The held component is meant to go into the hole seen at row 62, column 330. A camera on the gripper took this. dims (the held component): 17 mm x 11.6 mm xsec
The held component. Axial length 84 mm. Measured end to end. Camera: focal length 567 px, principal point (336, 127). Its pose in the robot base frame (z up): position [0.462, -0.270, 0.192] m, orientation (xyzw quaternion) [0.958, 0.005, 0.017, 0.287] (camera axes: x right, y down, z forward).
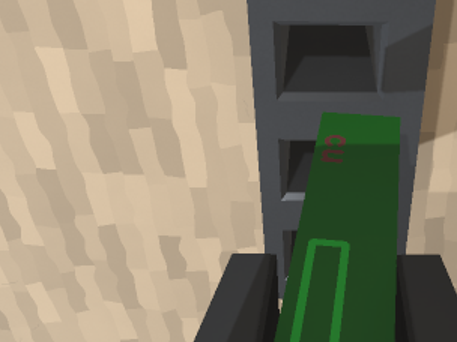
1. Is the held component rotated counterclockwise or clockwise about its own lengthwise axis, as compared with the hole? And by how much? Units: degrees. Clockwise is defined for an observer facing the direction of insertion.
1 degree counterclockwise
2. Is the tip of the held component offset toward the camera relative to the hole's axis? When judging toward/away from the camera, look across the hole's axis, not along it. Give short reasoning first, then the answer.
Tip at (360, 133), hole at (330, 62)
Gap along the axis ≈ 14.9 mm
Pushed straight in, it lands at (356, 99)
Its miss has a component of 38.6 px away from the camera
Scale that way ≈ 3.62 px/mm
Offset = 38.6 / 3.62 = 10.7 mm
=> No
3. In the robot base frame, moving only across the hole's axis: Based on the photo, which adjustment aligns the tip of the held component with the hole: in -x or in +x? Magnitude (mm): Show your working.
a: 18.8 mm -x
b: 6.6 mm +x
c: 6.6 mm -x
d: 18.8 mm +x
Move right ≈ -5.5 mm, along [1.00, 0.10, 0.00]
Move away from the camera ≈ -10.7 mm, along [0.10, -1.00, 0.00]
x: -5.5 × 1.0 + -10.7 × 0.1 = -6.6 mm
=> c
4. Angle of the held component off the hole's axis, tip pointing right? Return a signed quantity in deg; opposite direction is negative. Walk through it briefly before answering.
Tip at (360, 133)
30 mm back along its center line: (349, 233)
If it were straight, that would be at (371, 225)
The difference has a component of 22.9 px left
At about 5.49 px/mm, that's 22.9 / 5.49 = 4.2 mm
Its back end leans asin(4.2 / 30) = 8° that way, so its tip points right
=> 8
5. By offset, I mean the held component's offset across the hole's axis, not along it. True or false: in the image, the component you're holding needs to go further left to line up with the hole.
True
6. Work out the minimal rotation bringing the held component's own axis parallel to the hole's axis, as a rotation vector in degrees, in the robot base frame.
[-5, 8, 0]
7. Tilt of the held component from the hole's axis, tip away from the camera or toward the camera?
Toward
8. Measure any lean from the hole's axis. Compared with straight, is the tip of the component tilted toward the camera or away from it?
The tip is tilted 4° toward the camera.
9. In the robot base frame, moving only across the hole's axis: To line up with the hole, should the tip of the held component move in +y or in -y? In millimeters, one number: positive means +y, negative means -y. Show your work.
Move right ≈ -5.5 mm, along [1.00, 0.10, 0.00]
Move away from the camera ≈ -10.7 mm, along [0.10, -1.00, 0.00]
y: -5.5 × 0.1 + -10.7 × -1.0 = 10.1 mm
=> 10.1
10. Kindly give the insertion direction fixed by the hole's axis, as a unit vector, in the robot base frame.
[0.00, 0.00, -1.00]
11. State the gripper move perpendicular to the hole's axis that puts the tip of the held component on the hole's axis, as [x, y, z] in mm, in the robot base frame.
[-6.6, 10.1, 0.0]
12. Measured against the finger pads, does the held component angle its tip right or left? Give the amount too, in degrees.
6 degrees right
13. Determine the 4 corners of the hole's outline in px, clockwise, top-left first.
(279, 27), (382, 28), (377, 95), (282, 95)
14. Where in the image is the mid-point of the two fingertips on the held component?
(335, 286)
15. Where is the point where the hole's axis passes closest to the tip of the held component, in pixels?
(332, 94)
